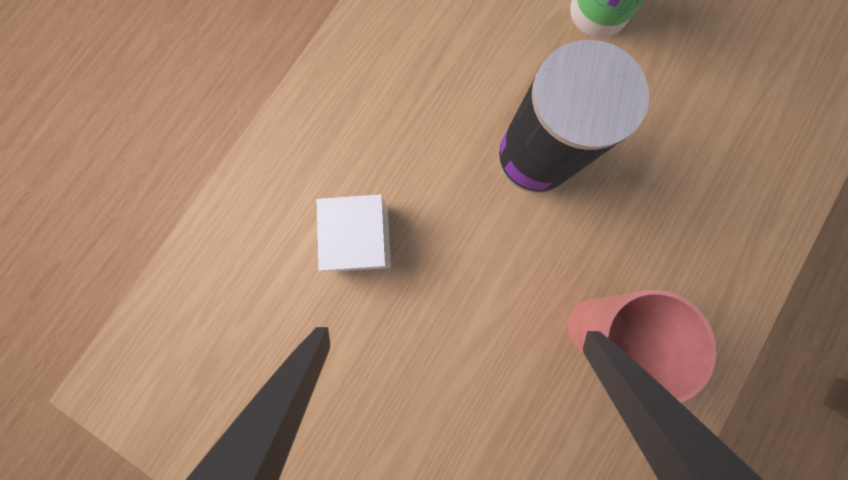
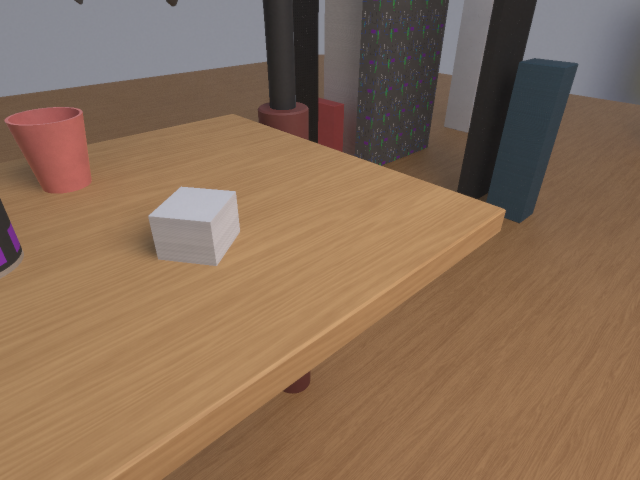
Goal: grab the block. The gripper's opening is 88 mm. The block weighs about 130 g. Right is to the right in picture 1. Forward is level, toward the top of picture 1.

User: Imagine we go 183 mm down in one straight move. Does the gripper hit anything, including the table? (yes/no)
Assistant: no
